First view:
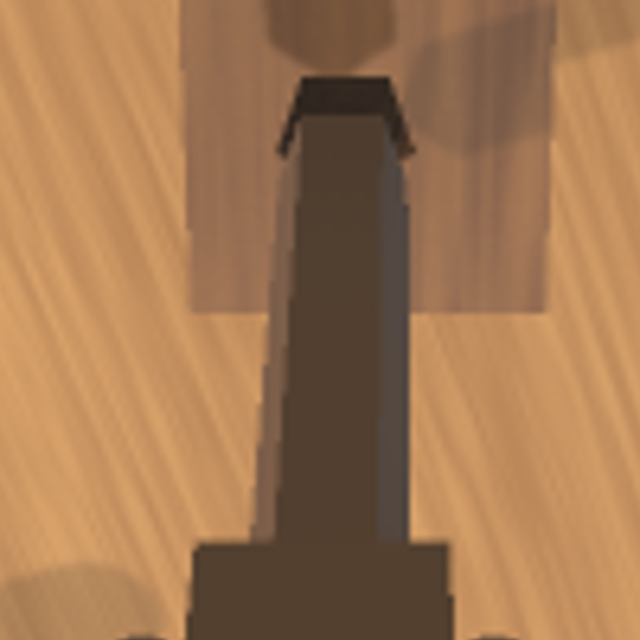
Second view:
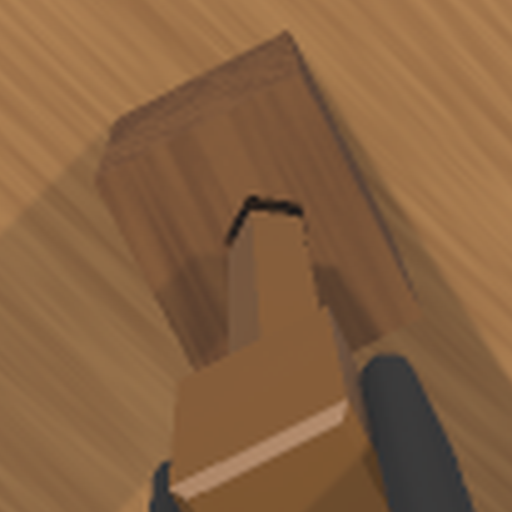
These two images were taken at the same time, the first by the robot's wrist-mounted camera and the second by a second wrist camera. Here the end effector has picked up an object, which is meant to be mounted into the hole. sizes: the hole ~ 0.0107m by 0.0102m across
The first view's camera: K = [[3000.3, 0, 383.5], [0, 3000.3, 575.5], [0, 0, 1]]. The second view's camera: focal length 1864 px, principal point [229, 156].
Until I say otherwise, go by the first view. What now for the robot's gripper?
It's lined up and straight, so slide it straight in.
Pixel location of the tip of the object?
[342, 165]
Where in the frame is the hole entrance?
[345, 132]
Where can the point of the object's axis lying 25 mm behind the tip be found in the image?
[336, 326]
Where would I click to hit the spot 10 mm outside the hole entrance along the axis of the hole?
[344, 190]
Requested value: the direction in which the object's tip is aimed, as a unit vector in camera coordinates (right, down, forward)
[0.01, -0.55, 0.84]
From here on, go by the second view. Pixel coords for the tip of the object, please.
[270, 247]
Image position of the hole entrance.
[268, 236]
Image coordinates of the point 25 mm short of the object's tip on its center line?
[276, 301]
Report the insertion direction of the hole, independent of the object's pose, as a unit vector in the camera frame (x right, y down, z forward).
[0.00, -0.18, 0.98]
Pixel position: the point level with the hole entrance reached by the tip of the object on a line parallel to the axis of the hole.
[269, 236]
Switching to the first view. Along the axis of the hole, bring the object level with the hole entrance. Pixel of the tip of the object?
[343, 131]
